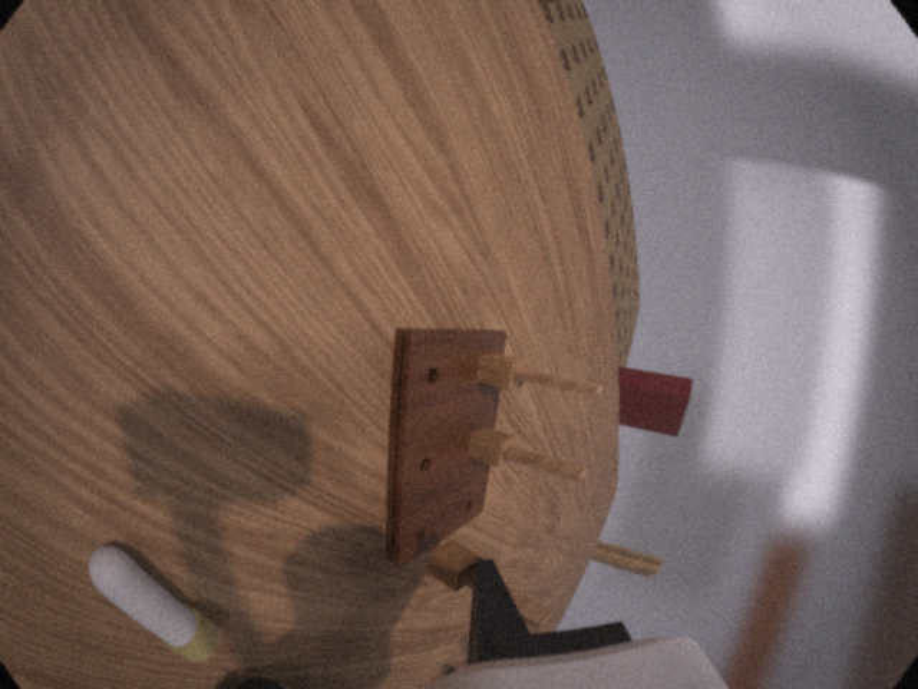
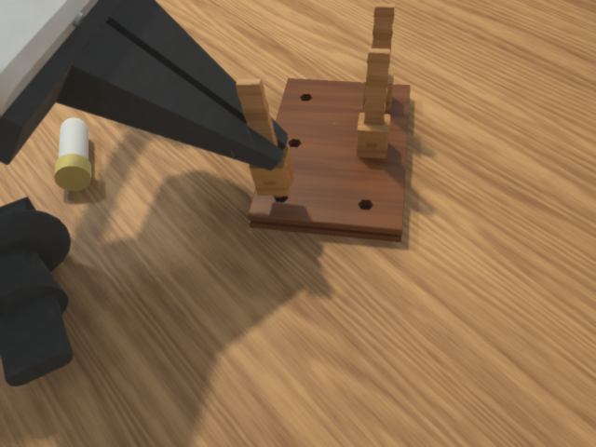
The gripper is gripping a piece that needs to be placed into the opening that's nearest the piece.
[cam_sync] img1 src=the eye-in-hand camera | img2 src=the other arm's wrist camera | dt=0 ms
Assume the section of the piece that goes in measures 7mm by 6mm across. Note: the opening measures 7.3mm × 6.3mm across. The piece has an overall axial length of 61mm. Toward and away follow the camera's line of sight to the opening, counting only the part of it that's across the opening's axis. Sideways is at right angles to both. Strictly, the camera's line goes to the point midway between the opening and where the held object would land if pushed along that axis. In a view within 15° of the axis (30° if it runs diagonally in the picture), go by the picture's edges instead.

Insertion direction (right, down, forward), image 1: [-0.80, -0.14, 0.58]
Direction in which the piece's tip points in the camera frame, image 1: [-0.73, -0.17, 0.66]
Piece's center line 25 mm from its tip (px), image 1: (473, 578)
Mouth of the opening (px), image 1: (420, 536)
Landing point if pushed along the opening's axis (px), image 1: (419, 542)
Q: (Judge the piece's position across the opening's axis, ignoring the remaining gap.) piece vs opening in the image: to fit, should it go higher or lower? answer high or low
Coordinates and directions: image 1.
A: high
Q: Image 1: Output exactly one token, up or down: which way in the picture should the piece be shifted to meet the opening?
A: up
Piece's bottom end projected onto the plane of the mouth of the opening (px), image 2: (279, 203)
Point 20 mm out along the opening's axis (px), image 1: (455, 555)
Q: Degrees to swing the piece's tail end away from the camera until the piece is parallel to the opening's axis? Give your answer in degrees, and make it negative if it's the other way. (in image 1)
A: 3.0
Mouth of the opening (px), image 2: (281, 197)
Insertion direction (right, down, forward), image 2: [0.05, 0.64, 0.76]
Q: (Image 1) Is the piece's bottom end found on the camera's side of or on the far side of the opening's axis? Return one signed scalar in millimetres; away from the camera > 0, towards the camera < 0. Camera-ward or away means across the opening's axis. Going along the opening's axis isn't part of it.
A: 2.8
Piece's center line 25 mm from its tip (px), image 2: (267, 152)
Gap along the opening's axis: 7.2 mm
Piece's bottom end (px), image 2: (278, 192)
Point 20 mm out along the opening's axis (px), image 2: (277, 166)
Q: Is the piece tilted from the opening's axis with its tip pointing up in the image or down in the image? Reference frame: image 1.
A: Up
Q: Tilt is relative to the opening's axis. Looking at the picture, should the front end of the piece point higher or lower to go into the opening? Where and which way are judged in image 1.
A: lower
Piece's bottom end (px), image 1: (431, 549)
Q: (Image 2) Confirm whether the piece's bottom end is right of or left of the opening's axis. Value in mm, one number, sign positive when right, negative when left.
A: -1.1
